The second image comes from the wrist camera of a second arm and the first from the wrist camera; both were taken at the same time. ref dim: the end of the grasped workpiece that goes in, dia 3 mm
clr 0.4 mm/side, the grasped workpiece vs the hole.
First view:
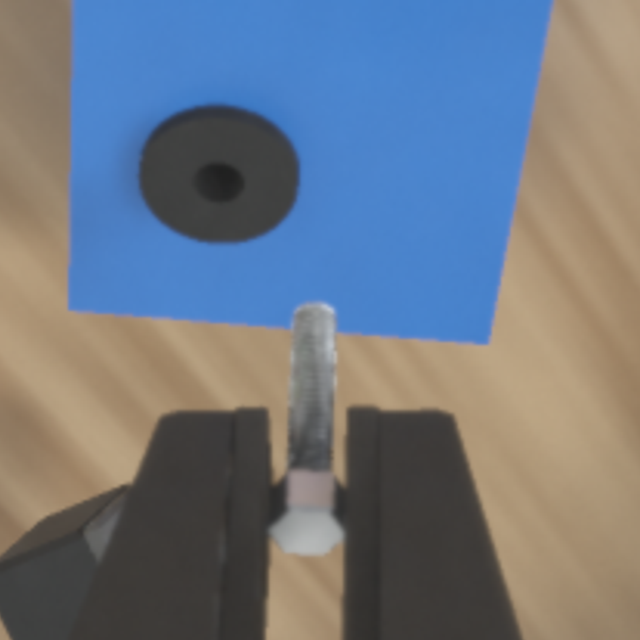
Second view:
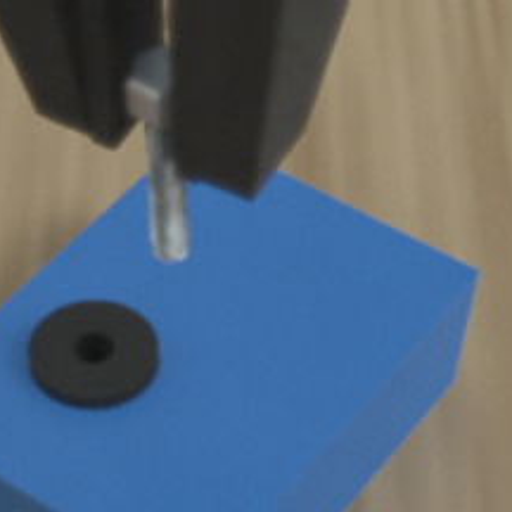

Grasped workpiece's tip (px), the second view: (170, 249)
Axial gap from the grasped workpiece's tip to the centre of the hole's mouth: 15.2 mm
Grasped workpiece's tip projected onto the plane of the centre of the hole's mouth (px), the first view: (321, 176)
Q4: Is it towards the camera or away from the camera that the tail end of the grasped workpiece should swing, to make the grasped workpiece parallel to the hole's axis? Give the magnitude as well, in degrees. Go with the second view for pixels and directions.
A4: 4° away
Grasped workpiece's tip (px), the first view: (314, 316)
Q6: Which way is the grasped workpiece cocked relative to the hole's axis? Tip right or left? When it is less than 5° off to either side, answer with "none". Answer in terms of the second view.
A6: none
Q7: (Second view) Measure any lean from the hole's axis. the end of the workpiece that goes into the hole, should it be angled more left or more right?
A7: left
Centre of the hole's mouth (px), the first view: (218, 182)
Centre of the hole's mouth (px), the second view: (93, 347)
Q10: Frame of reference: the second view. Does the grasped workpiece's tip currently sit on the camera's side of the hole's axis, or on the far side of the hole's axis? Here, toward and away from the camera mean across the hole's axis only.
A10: Camera's side
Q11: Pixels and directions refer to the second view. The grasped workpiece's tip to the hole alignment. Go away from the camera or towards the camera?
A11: Away
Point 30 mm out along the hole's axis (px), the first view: (186, 484)
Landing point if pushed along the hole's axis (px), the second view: (169, 375)
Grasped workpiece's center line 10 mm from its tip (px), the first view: (310, 430)
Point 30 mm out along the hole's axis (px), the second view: (77, 67)
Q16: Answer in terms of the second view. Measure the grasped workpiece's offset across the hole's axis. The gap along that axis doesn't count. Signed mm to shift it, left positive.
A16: 6.7 mm
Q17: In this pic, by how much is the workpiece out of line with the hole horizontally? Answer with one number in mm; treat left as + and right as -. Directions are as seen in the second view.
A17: -6.7 mm
